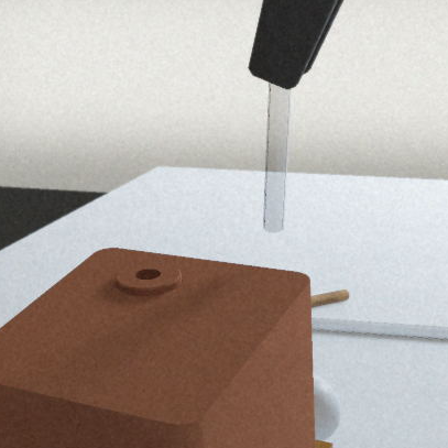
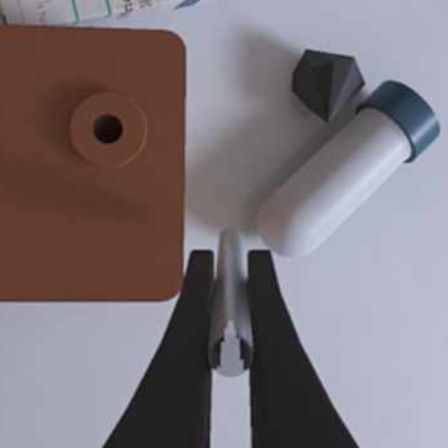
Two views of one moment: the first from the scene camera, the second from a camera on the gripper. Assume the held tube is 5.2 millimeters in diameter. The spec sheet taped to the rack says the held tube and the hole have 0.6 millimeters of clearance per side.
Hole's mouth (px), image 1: [147, 274]
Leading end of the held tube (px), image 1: [273, 227]
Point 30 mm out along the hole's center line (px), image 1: [137, 159]
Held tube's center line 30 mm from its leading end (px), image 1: [278, 119]
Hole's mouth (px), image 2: [108, 129]
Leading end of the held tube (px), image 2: [230, 240]
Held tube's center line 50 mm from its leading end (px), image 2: [230, 294]
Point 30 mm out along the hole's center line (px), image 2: [103, 114]
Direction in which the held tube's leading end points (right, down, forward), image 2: [0.00, -0.09, 1.00]
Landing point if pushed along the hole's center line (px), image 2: [228, 239]
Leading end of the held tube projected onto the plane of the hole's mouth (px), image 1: [274, 245]
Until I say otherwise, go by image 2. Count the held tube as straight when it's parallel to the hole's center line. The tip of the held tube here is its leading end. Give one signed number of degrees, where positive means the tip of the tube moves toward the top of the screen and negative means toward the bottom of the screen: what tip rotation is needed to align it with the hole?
-6.9
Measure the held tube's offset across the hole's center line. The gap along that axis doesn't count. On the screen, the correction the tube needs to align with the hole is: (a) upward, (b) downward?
(a) upward
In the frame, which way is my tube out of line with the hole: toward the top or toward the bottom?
bottom
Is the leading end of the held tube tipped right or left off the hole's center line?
Right
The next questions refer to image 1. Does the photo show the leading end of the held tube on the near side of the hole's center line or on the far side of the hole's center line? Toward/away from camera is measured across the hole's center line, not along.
Far side
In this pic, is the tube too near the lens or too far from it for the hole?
Too far
